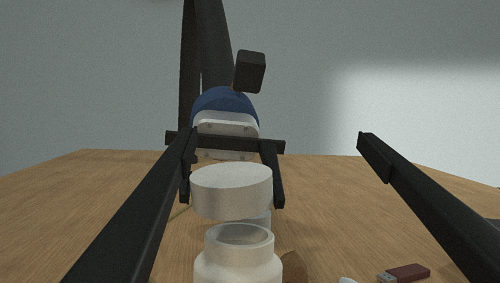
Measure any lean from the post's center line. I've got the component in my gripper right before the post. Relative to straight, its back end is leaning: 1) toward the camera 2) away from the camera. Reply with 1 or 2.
1

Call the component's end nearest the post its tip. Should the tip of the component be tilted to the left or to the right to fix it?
The tip should be tilted to the left.

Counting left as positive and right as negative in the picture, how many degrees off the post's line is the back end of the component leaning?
5°

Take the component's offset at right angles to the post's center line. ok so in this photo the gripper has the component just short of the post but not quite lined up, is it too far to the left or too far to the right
too far to the left

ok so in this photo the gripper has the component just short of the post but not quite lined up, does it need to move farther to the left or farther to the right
farther to the right

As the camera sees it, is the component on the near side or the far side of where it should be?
the near side

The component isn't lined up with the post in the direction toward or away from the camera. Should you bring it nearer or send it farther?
Farther

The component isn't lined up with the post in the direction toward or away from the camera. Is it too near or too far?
Too near
